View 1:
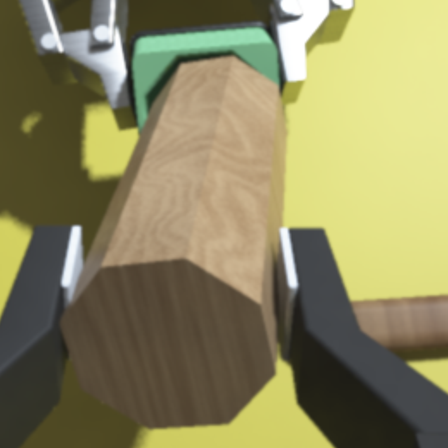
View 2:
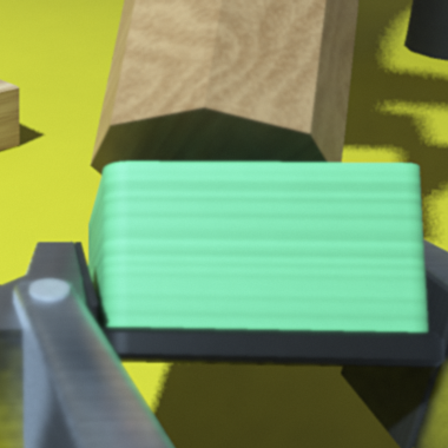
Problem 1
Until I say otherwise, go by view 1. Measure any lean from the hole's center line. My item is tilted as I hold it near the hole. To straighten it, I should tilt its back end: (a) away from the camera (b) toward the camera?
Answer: b
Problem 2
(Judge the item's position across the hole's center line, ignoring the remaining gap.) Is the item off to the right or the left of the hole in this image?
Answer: The right
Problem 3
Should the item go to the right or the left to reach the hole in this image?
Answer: The left
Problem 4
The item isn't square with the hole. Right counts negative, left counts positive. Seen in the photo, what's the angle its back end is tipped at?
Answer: 12°
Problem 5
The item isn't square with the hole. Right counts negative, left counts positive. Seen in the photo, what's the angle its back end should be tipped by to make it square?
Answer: -12°
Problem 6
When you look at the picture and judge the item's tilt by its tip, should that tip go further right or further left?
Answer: The tip should go further left.
